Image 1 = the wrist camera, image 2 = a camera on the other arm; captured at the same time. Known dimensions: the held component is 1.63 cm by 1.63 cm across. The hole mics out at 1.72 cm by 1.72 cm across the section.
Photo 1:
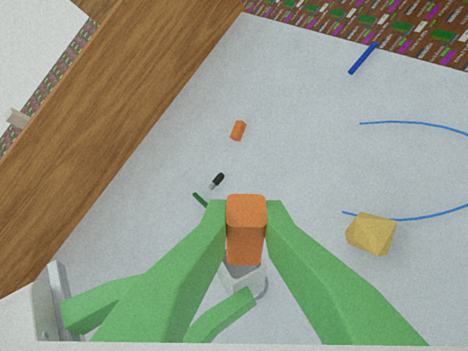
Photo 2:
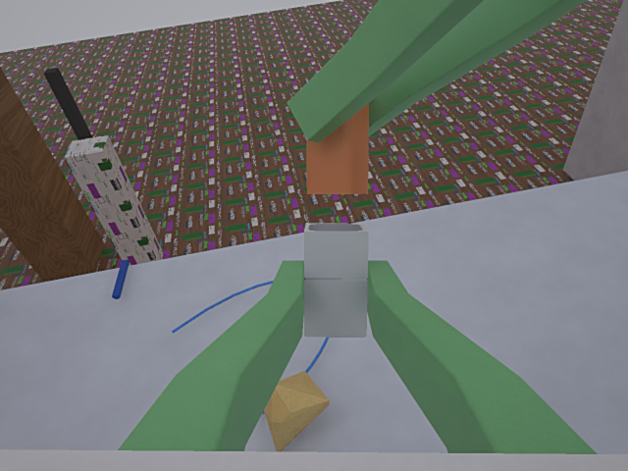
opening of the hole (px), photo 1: x=240, y=259
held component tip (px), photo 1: x=243, y=249
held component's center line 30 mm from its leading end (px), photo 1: x=246, y=213
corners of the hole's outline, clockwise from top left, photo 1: x=217, y=253, x=246, y=238, x=263, y=265, x=233, y=281
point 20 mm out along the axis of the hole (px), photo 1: x=240, y=239
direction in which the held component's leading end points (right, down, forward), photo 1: [-0.01, 0.66, 0.75]
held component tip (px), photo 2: x=337, y=193
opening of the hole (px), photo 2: x=335, y=227
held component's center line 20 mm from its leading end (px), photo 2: x=337, y=131
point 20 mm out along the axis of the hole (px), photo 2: x=335, y=165
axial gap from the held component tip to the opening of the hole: 11 mm
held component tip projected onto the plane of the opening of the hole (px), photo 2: x=337, y=226
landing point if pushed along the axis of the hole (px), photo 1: x=243, y=259
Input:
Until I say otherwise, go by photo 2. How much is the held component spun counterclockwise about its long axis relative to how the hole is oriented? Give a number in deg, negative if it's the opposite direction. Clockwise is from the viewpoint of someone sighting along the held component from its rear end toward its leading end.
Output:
-29
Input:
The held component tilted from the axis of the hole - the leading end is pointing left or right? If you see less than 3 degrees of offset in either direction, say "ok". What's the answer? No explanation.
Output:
ok
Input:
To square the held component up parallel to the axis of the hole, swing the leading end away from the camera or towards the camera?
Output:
away
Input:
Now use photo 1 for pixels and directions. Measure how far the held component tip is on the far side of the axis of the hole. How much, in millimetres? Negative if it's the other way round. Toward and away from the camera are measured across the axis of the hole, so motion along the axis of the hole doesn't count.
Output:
0
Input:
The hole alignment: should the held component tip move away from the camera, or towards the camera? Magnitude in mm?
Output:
0 mm
